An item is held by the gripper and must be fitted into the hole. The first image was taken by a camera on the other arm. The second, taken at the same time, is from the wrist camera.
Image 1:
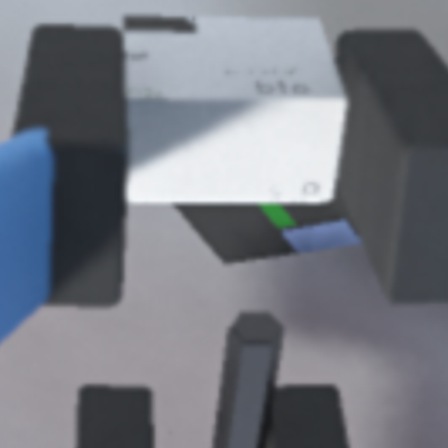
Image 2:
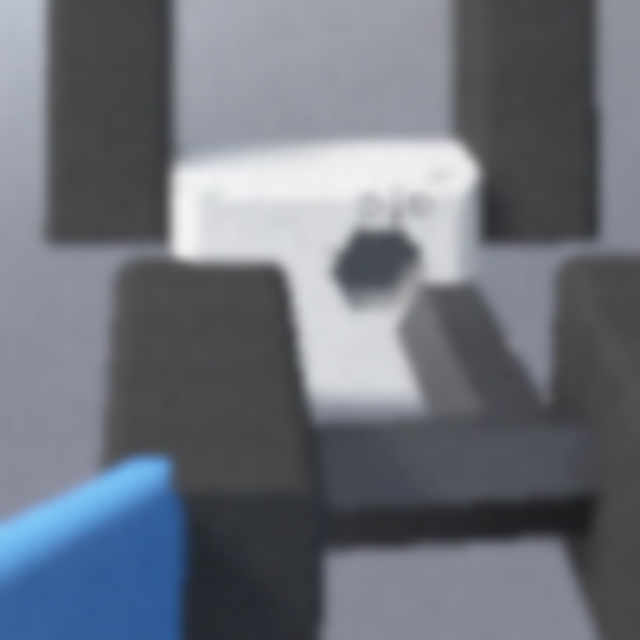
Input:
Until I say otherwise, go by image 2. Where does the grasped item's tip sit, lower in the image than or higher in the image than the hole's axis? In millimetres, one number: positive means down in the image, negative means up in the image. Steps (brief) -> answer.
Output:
Tip at (446, 324), hole at (378, 270)
Gap along the axis ≈ 24.8 mm
Pushed straight in, it lands at (410, 251)
Its miss has a component of 18.0 px up in the image
Scale that way ≈ 11.69 px/mm
Offset = 18.0 / 11.69 = 1.5 mm
Answer: -1.5
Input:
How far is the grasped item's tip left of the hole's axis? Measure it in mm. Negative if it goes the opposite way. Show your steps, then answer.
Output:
Tip at (446, 324), hole at (378, 270)
Gap along the axis ≈ 24.8 mm
Pushed straight in, it lands at (410, 251)
Its miss has a component of 31.8 px right
Scale that way ≈ 12.06 px/mm
Offset = 31.8 / 12.06 = 2.6 mm
Answer: -2.6
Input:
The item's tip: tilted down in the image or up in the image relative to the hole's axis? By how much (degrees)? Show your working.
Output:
Tip at (446, 324)
30 mm back along its center line: (506, 447)
If it were straight, that would be at (505, 446)
The difference has a component of 1.0 px down in the image
At about 15.8 px/mm, that's 1.0 / 15.8 = 0.1 mm
Its back end leans asin(0.1 / 30) = 0° that way
Answer: 0°
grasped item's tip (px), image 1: (256, 325)
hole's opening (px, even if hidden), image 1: (254, 173)
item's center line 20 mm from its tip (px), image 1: (242, 422)
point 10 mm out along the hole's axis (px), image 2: (390, 298)
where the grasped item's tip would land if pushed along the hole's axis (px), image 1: (276, 180)
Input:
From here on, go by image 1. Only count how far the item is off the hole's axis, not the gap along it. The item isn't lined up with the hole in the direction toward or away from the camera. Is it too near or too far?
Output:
Too near
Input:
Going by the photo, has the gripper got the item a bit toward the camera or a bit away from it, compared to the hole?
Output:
A bit toward the camera, 1.1 mm.
